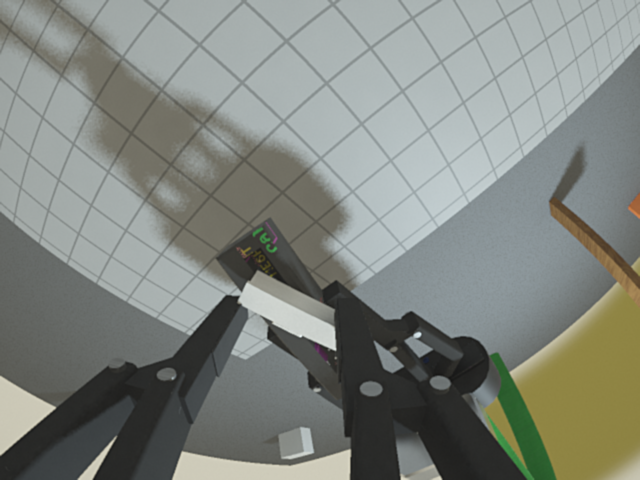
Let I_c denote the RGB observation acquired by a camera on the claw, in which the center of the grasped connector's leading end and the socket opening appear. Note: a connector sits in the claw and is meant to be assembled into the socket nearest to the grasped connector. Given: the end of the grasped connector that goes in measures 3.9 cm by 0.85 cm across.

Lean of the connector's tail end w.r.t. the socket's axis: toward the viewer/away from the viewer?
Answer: toward

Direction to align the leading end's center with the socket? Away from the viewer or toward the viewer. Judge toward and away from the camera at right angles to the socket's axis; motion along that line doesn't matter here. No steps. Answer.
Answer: toward

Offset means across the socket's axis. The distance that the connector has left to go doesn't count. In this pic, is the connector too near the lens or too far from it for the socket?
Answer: Too far

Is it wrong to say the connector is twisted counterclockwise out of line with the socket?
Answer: No

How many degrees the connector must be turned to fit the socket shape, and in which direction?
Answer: 28.4° clockwise

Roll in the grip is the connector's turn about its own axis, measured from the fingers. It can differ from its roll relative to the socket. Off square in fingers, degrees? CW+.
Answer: +28.5°

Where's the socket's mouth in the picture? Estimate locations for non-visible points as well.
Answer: [280, 291]

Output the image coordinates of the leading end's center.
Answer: [296, 301]

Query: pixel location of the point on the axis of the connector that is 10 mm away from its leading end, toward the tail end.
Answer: [294, 312]

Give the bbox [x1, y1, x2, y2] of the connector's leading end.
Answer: [249, 269, 344, 329]

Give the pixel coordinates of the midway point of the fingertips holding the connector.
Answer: [290, 308]

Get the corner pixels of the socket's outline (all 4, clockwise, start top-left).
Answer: [243, 258], [260, 247], [316, 322], [299, 330]

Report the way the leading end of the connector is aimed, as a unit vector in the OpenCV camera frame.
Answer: [0.01, -0.23, 0.97]

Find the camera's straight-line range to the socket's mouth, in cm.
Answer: 11.7 cm

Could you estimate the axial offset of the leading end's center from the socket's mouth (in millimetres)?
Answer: 1

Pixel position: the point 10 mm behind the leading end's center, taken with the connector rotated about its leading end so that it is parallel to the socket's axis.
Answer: [293, 314]

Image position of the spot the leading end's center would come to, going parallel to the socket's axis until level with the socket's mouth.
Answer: [297, 299]

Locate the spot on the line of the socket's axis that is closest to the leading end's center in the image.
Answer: [280, 293]
